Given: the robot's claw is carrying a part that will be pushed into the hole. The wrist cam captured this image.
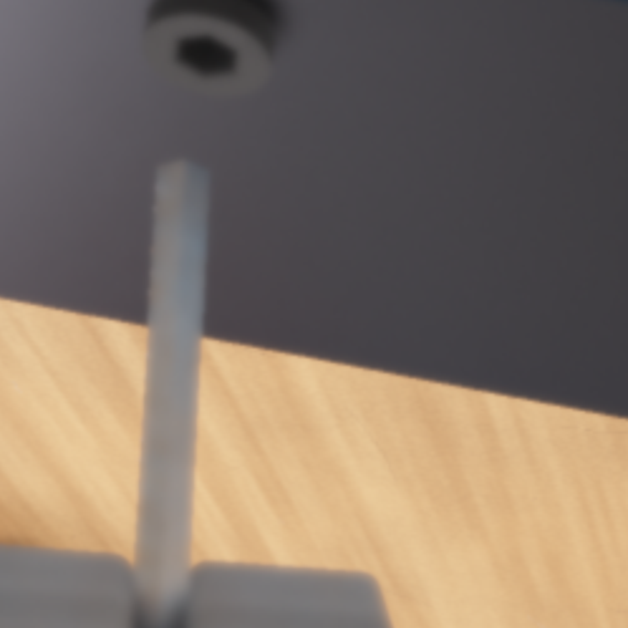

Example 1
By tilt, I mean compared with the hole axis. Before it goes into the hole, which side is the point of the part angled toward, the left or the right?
It's angled toward the left.
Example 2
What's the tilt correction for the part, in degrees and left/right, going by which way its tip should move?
6° right
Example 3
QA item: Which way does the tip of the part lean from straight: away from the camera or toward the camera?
The tip leans 4° away from the camera.
